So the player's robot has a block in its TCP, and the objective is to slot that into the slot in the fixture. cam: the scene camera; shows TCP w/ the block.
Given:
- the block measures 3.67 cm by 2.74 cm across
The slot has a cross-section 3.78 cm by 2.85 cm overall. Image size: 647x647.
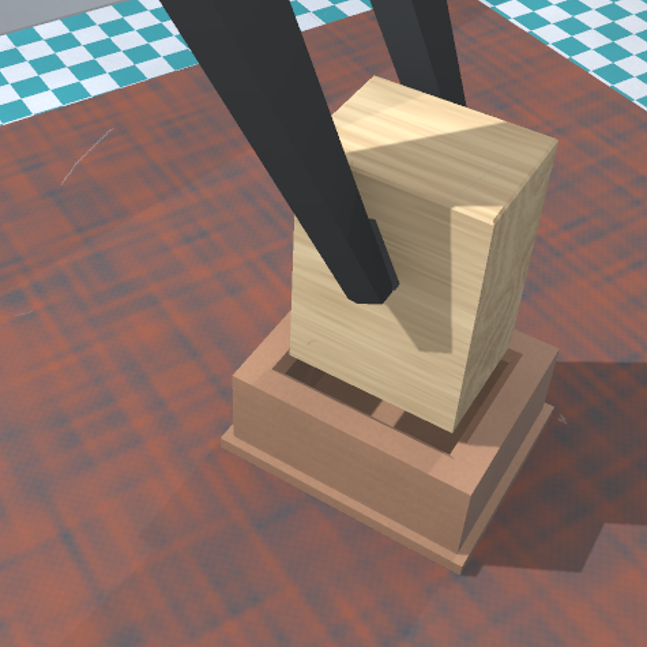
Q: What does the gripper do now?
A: It's lined up and straight, so guide it straight in.
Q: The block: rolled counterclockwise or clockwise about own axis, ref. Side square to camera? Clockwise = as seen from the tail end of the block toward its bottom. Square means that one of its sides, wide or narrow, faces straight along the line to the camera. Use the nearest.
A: Clockwise
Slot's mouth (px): (398, 361)
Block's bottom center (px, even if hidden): (400, 351)
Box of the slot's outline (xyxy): [284, 287, 510, 448]
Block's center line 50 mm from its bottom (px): (426, 157)
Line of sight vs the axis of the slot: 42.6°
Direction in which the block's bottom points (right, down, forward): [-0.01, 0.74, 0.67]
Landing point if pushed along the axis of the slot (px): (399, 361)
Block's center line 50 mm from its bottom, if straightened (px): (426, 157)
